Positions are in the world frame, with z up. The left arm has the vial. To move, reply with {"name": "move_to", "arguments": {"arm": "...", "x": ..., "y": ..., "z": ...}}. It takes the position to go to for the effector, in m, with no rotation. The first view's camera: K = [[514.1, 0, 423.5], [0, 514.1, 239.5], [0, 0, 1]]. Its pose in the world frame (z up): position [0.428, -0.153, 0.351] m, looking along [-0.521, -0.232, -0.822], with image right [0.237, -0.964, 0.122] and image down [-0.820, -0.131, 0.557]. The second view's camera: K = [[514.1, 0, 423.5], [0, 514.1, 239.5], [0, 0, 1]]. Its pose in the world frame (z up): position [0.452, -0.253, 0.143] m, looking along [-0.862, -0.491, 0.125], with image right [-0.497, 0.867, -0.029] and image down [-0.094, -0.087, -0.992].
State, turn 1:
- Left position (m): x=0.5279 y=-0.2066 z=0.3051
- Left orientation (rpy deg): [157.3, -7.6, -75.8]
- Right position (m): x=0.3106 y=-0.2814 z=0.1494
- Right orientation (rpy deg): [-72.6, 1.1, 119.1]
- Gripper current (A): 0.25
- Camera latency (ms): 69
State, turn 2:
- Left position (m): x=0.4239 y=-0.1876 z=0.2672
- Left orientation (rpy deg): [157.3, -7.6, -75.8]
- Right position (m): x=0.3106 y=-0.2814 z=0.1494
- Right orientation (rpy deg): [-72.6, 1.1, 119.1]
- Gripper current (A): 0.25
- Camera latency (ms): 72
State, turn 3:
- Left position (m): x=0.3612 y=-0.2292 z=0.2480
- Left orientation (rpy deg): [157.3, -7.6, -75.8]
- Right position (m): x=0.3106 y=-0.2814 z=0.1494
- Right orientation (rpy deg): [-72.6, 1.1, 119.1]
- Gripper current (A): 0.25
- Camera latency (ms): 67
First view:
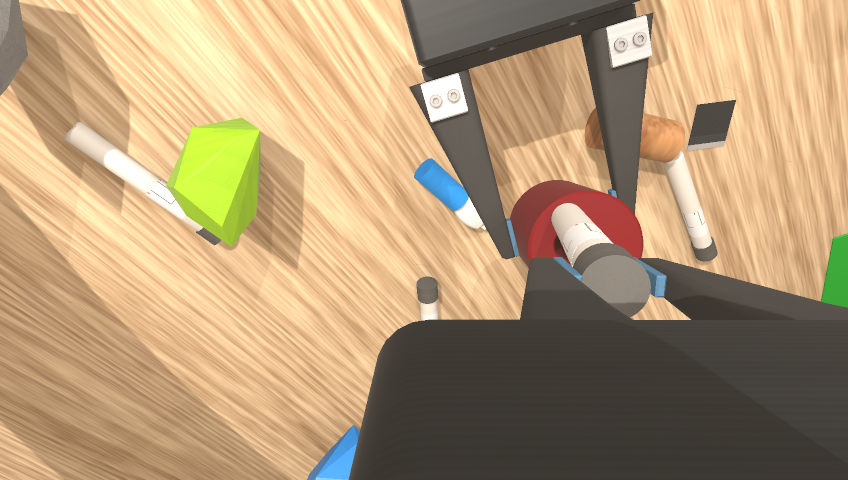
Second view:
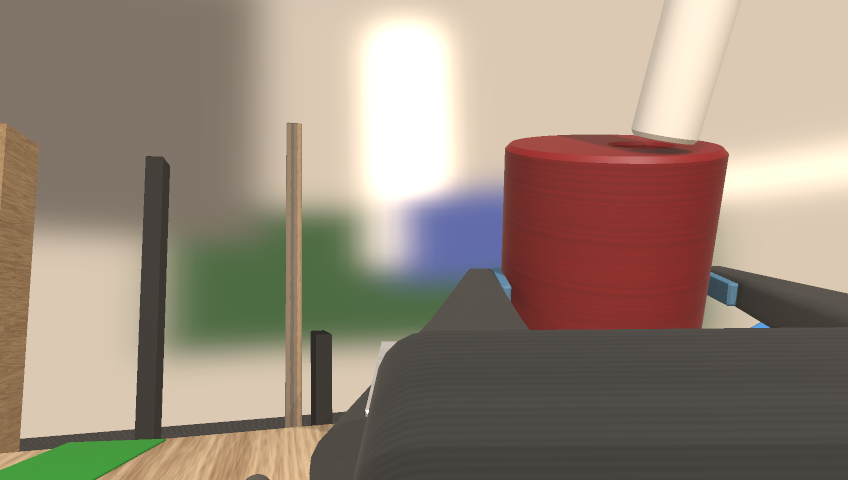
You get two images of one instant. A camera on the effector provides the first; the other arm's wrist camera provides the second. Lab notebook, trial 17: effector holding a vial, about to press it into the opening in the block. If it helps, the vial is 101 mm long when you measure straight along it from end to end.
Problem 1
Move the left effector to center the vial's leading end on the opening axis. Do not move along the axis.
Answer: {"name": "move_to", "arguments": {"arm": "left", "x": 0.3511, "y": -0.2340, "z": 0.2529}}
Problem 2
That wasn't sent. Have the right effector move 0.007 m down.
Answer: {"name": "move_to", "arguments": {"arm": "right", "x": 0.3106, "y": -0.2814, "z": 0.1424}}
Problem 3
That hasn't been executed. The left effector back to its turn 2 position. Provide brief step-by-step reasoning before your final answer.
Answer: Now at x=0.3612 y=-0.2292 z=0.2480
Move by x=0.0627 y=0.0416 z=0.0192
x: 0.3612 + 0.0627 = 0.4239
y: -0.2292 + 0.0416 = -0.1876
z: 0.2480 + 0.0192 = 0.2672
So: {"name": "move_to", "arguments": {"arm": "left", "x": 0.4239, "y": -0.1876, "z": 0.2672}}
